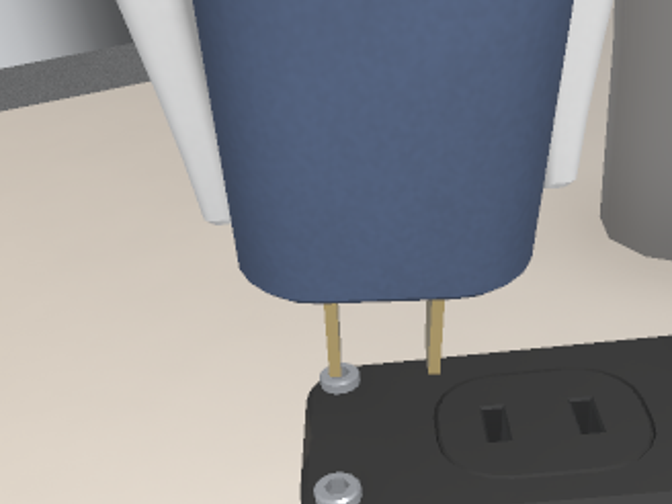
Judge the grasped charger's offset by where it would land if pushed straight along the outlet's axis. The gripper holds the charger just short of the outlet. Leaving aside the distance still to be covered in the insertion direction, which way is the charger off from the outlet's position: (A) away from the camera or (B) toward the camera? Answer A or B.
B

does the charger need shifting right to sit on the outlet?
yes

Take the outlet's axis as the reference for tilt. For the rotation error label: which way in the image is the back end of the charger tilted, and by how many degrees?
Right, 5°

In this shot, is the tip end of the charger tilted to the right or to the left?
It's tilted to the left.

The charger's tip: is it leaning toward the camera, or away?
away

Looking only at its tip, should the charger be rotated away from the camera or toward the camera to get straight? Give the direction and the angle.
Toward the camera, 8°

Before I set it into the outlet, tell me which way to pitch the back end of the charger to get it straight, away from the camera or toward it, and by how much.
Away from the camera by 8°
